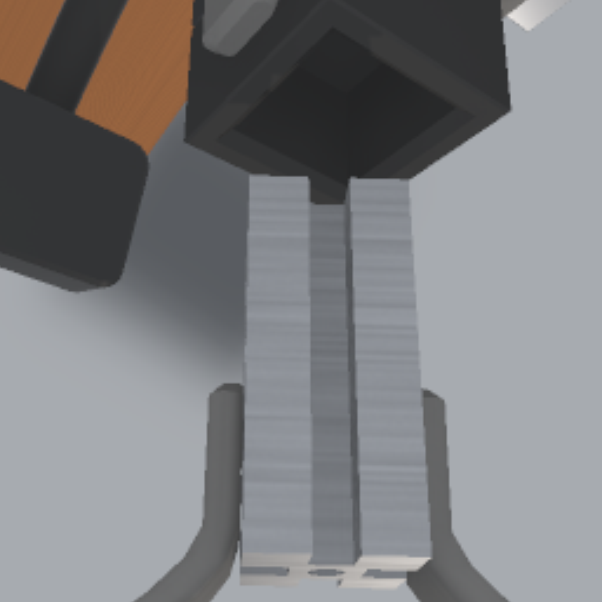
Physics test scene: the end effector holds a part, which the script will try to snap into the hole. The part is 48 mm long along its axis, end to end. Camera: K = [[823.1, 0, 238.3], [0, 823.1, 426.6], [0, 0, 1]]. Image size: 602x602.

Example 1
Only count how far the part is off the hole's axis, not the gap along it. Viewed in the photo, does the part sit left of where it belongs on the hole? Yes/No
Yes

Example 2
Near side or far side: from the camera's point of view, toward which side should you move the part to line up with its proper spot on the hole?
Near side

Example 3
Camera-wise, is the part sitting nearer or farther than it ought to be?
farther

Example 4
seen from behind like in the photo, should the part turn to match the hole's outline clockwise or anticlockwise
clockwise
